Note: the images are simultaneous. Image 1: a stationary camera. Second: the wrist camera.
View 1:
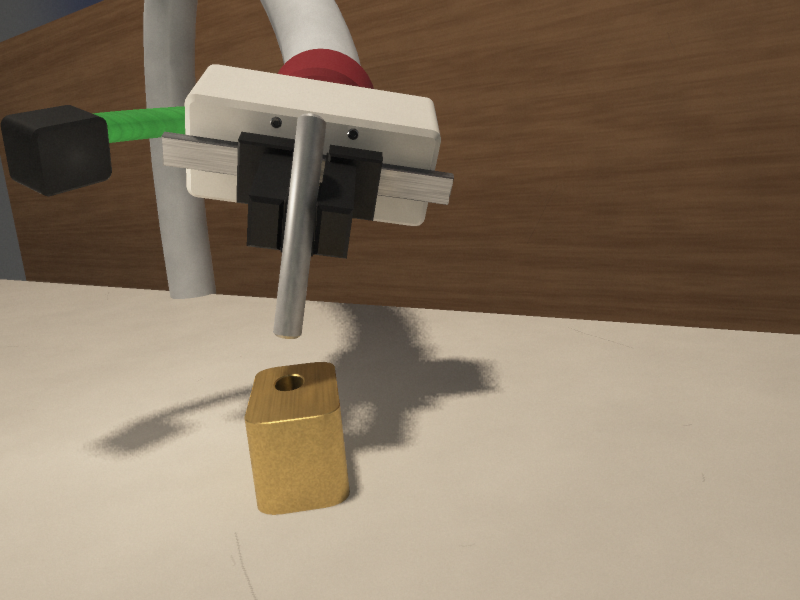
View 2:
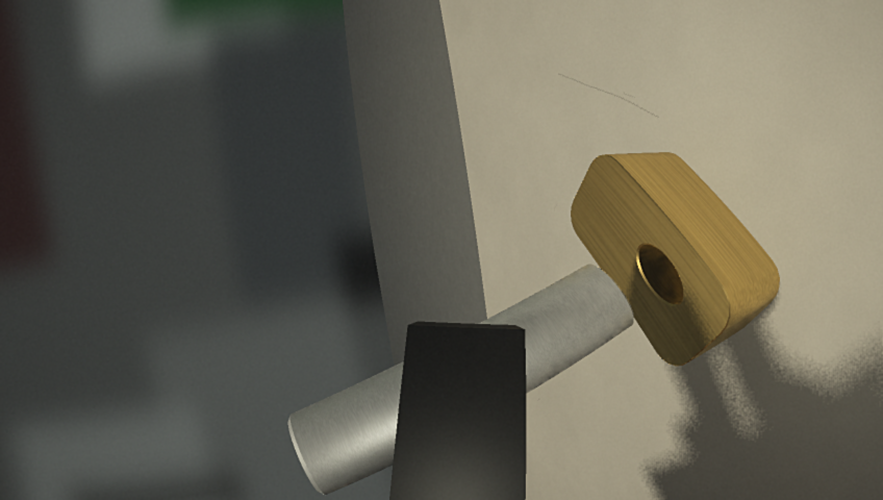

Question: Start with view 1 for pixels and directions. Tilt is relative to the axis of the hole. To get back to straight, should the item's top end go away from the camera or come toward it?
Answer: Toward
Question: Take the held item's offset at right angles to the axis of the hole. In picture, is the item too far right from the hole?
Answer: Yes
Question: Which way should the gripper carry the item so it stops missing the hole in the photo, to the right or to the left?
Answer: It should carry it to the left.
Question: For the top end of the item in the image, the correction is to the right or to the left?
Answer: left
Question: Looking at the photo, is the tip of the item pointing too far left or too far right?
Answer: It's pointing too far left.
